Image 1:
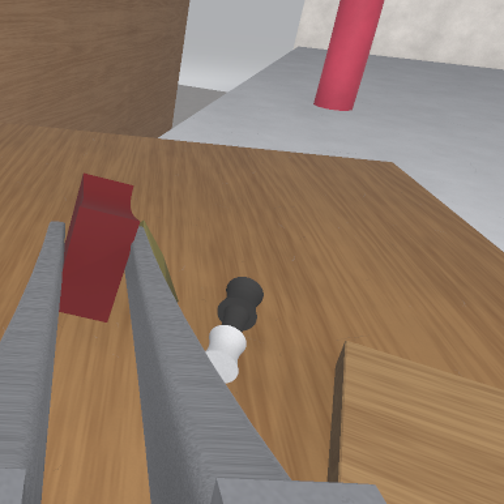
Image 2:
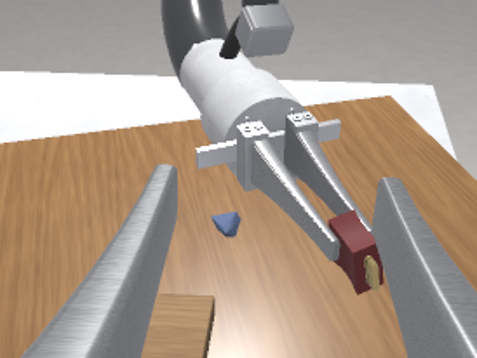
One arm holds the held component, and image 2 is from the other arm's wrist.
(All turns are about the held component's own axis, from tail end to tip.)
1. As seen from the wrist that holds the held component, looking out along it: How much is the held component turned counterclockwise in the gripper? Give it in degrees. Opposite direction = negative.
-11
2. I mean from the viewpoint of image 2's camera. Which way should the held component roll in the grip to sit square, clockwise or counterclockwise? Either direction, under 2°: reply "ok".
clockwise
